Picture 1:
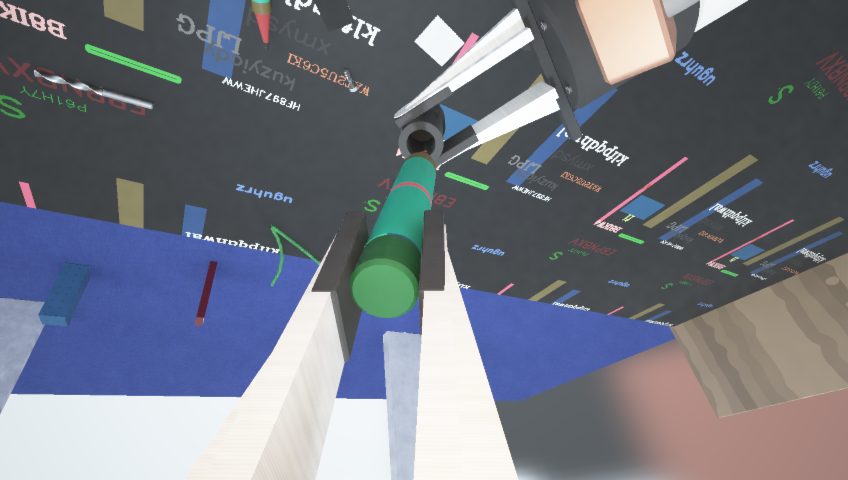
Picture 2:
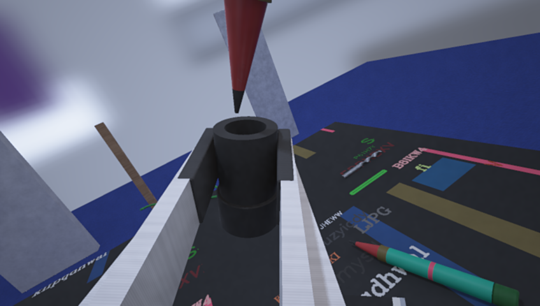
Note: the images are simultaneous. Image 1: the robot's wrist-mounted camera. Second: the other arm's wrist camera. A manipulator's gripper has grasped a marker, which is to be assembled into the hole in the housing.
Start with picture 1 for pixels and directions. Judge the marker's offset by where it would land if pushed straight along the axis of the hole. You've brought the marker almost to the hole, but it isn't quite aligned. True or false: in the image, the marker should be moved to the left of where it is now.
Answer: True
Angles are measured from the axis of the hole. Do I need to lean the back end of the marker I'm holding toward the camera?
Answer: No.
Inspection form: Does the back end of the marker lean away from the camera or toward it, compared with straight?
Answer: The back end leans 8° toward the camera.
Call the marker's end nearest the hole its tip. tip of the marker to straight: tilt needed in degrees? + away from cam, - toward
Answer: -8°
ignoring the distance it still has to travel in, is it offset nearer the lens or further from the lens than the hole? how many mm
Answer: further from the lens, 2 mm
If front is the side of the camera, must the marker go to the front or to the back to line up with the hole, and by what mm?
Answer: To the front, 2 mm.
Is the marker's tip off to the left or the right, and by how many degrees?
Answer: The right, 3°
